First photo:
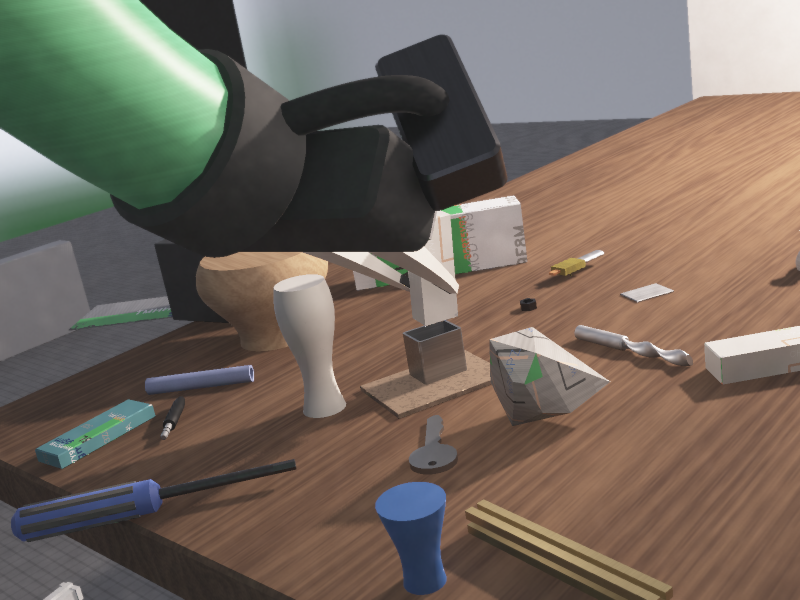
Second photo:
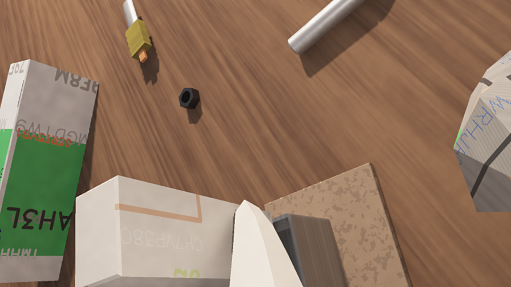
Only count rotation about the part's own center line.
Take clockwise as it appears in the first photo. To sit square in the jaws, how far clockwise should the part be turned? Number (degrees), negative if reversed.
-28

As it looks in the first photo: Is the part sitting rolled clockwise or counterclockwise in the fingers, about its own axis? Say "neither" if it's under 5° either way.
Clockwise

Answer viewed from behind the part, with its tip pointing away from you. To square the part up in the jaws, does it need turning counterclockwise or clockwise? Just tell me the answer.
Counterclockwise
